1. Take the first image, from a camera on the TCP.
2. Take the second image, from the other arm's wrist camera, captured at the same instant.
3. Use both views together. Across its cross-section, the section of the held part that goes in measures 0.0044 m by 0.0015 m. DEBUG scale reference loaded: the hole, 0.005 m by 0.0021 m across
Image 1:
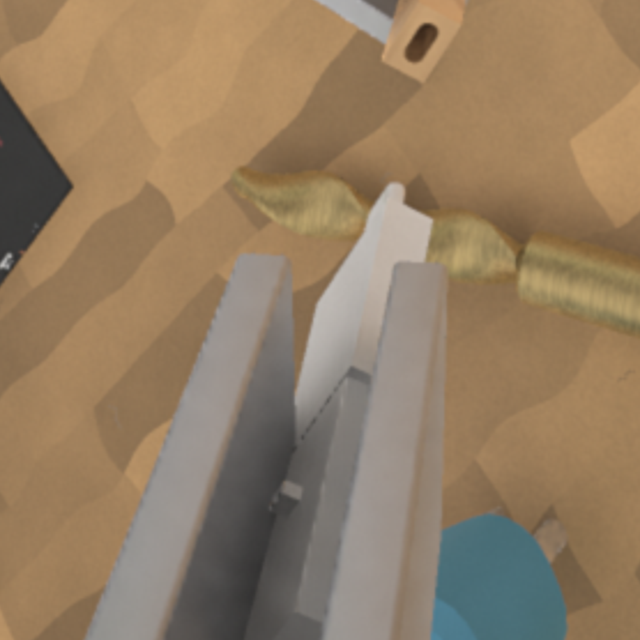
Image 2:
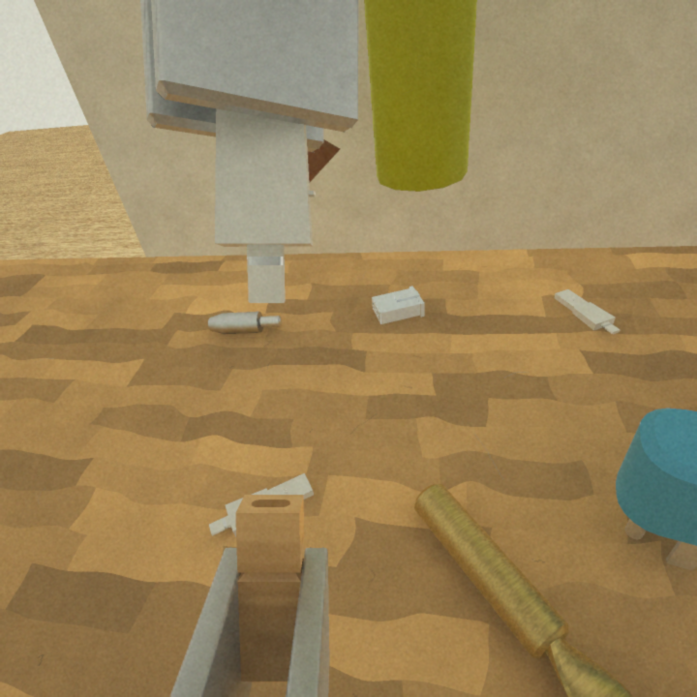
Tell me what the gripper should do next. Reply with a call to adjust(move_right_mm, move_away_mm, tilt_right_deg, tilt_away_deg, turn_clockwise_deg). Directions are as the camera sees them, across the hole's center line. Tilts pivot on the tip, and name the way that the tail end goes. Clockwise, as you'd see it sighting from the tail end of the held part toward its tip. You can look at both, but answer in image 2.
adjust(-0.1, -0.2, 0, 0, 0)
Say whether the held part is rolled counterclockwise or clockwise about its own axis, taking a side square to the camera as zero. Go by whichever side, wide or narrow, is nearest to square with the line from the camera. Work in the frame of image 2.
Clockwise
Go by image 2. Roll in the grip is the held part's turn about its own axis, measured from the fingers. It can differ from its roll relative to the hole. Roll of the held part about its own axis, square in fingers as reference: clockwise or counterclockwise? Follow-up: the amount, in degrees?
Clockwise, 29°
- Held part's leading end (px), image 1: [387, 203]
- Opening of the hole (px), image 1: [421, 43]
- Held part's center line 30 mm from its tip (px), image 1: [307, 566]
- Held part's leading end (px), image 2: [266, 302]
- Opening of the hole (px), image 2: [270, 503]
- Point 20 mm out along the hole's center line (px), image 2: [267, 346]
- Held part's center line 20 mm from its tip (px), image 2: [262, 126]
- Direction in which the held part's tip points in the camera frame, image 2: [0.00, 0.99, 0.13]
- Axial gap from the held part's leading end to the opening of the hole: 2.52 cm
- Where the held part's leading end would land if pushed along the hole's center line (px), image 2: [271, 502]
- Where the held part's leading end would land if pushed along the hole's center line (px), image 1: [422, 44]
